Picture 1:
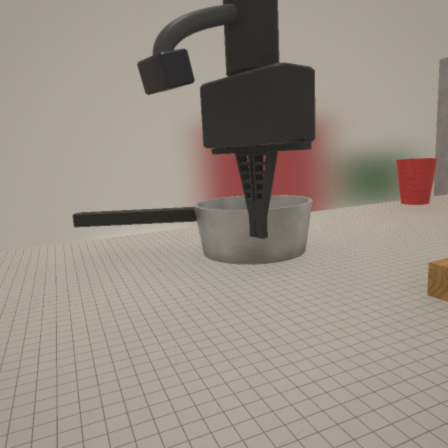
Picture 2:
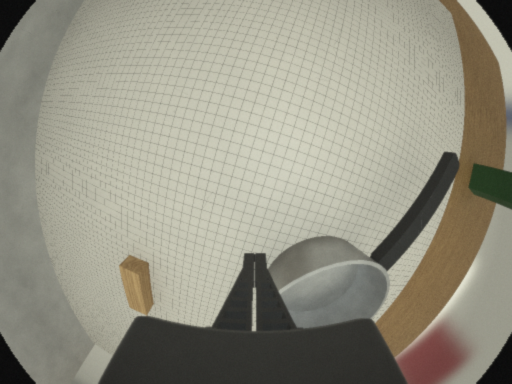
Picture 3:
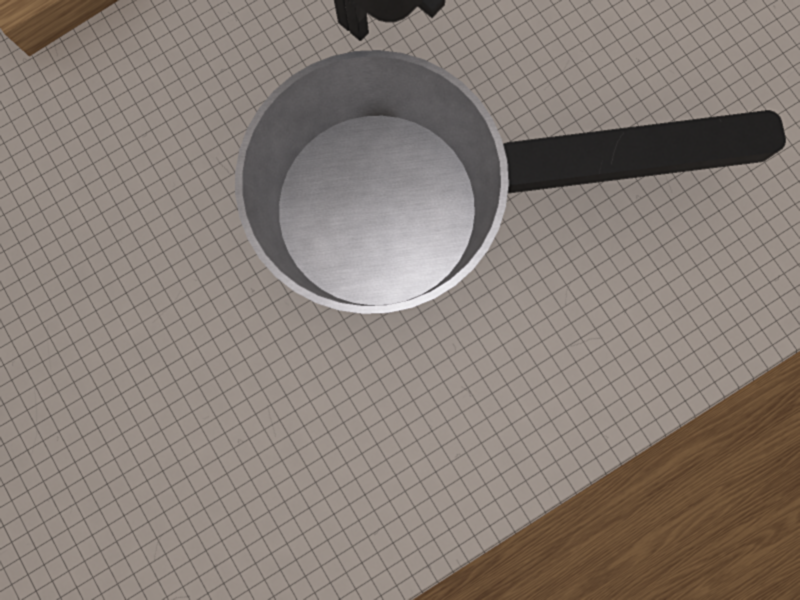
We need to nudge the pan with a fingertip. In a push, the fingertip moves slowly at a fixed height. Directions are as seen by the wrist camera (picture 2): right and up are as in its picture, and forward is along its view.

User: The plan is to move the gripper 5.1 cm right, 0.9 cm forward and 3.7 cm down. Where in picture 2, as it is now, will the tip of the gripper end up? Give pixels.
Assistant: [311, 287]

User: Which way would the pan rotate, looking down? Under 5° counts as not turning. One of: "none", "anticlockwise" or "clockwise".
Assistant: none
